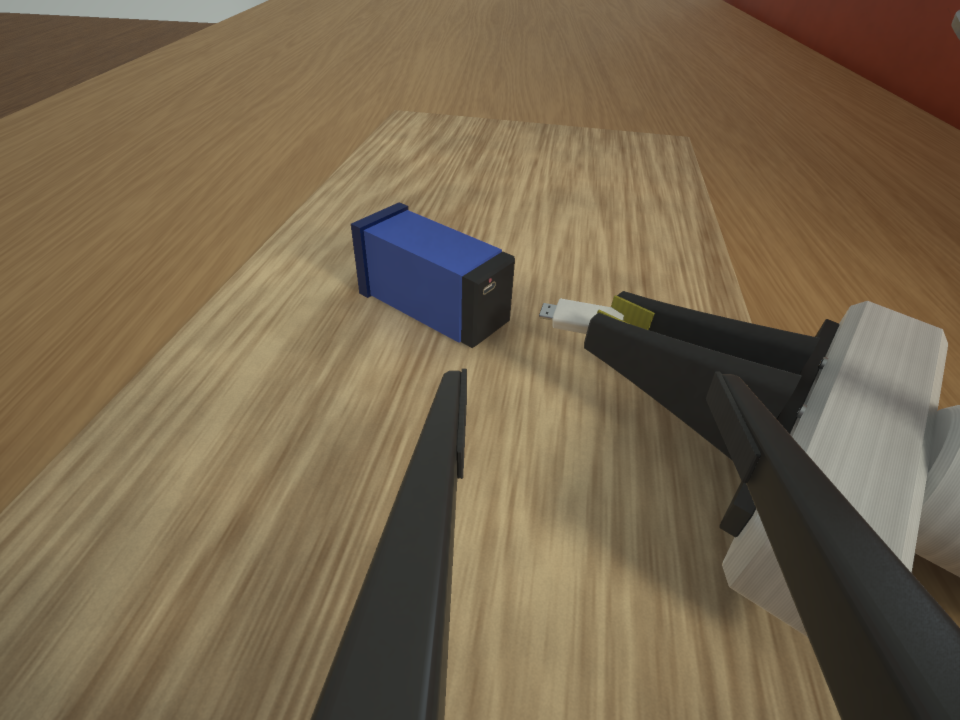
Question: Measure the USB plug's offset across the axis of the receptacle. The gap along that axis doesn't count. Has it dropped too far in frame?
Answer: No

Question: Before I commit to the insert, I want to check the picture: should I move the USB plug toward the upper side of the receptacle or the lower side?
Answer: Move it toward the lower side in the picture.

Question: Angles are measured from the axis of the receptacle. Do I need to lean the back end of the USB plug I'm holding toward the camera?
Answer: Yes.

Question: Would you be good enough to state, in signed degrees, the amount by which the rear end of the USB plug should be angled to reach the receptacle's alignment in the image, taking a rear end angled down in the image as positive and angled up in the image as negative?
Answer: +14°

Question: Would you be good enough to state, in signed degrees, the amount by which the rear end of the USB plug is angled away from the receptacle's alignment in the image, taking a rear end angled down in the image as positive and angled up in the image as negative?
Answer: -14°

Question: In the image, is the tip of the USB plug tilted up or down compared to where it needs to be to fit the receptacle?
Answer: down
